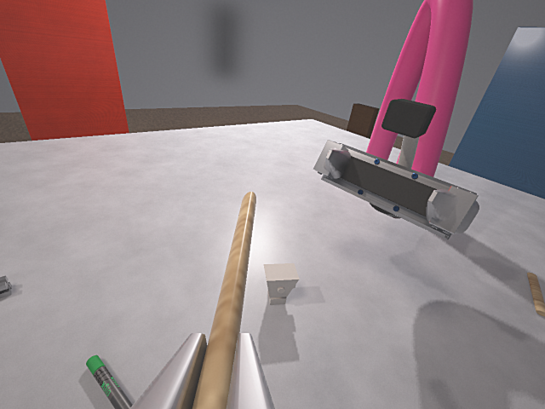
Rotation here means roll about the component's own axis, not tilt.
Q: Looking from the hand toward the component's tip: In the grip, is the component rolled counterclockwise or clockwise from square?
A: Clockwise
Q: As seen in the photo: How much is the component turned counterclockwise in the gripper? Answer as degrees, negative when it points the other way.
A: -18
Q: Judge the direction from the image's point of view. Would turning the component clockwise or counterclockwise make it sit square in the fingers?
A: Counterclockwise
